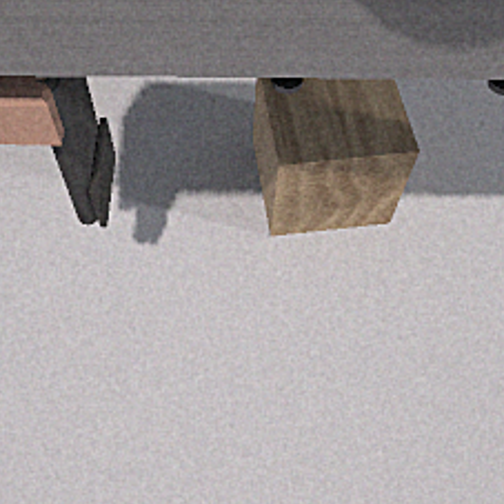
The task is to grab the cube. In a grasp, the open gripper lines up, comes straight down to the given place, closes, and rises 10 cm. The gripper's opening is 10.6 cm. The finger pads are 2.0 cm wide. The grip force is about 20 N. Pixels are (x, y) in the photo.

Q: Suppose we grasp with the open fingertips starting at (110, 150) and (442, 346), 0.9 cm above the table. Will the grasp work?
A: No
